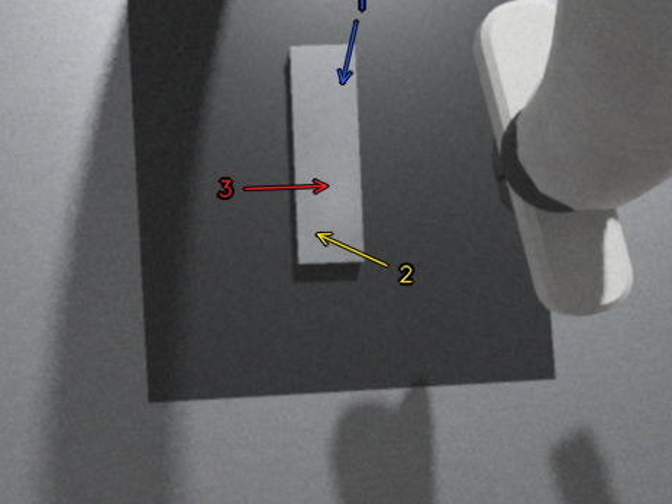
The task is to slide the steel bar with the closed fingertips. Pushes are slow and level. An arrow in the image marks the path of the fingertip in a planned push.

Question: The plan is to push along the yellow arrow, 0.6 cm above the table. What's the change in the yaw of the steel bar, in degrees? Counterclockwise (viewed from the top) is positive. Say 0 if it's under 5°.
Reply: -23
